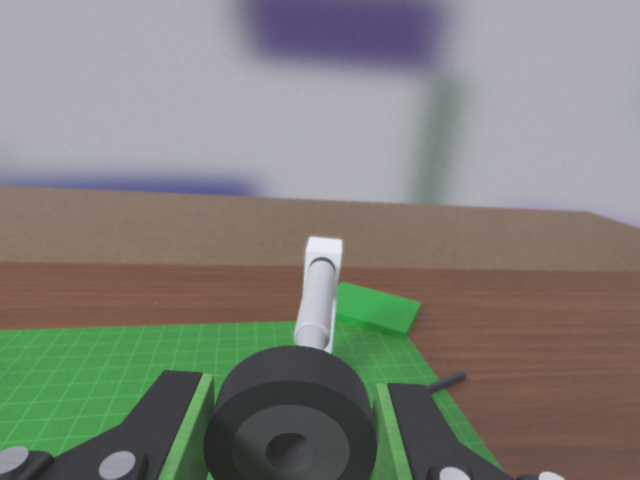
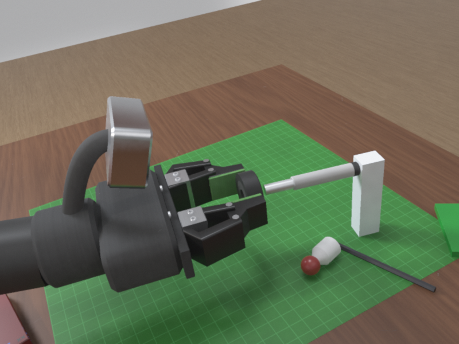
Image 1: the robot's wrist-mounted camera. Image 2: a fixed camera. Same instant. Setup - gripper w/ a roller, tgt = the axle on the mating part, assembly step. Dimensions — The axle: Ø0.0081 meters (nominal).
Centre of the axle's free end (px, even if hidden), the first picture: (303, 390)
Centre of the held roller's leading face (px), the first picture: (293, 408)
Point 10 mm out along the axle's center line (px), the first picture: (299, 422)
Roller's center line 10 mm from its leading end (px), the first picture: (291, 444)
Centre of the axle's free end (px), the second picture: (264, 190)
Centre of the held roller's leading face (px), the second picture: (257, 191)
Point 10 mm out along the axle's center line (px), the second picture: (252, 193)
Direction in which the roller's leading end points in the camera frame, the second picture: [0.95, -0.25, 0.19]
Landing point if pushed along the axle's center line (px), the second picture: (264, 189)
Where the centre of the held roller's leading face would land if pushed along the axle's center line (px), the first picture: (296, 391)

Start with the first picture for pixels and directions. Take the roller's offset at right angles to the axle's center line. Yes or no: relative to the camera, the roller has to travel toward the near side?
Yes

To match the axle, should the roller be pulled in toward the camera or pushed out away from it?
Pulled in

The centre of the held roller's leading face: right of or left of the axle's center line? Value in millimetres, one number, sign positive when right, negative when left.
-1.6

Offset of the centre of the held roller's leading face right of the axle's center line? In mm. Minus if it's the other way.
-1.6

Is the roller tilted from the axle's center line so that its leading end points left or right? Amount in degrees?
Left, 4°

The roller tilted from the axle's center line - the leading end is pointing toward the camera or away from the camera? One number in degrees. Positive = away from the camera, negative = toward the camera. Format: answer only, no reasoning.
1

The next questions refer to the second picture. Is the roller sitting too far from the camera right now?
Yes

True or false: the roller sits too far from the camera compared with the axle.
True
